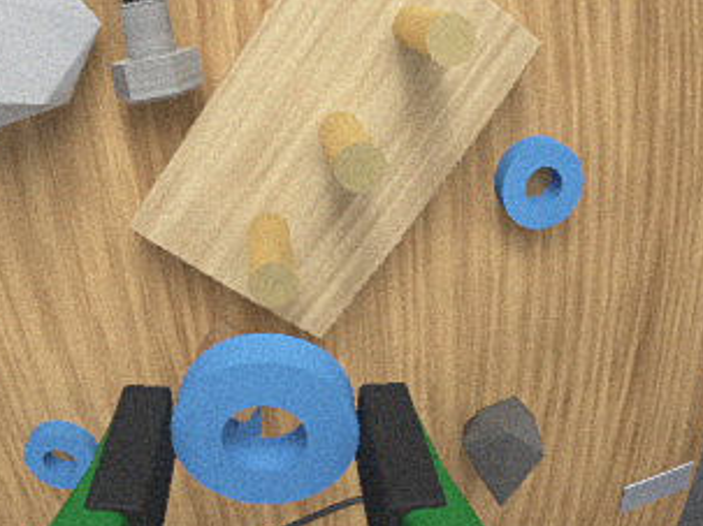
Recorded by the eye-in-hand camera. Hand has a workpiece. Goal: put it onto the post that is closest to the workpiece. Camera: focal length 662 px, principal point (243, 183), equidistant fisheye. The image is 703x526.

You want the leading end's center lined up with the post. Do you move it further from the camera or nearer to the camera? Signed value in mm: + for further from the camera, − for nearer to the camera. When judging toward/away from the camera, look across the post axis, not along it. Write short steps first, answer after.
Leading end at (266, 407), post at (273, 285)
Gap along the axis ≈ 64.1 mm
Pushed straight on, it lands at (259, 263)
Its miss has a component of 22.6 px nearer to the camera
Scale that way ≈ 3.26 px/mm
Offset = 22.6 / 3.26 = 6.9 mm
=> 6.9

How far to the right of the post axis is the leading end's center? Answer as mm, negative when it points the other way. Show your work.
Leading end at (266, 407), post at (273, 285)
Gap along the axis ≈ 64.1 mm
Pushed straight on, it lands at (259, 263)
Its miss has a component of 11.8 px to the left
Scale that way ≈ 3.64 px/mm
Offset = 11.8 / 3.64 = 3.2 mm
=> -3.2
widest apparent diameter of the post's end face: 50 px
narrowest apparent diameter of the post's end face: 44 px
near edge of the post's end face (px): (271, 262)
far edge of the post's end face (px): (274, 306)
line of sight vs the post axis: 27°
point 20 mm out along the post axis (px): (276, 321)
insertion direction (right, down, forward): [0.00, -0.31, 0.95]
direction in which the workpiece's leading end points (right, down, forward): [0.07, -0.30, 0.95]
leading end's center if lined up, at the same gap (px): (285, 434)
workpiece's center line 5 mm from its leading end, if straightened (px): (267, 423)
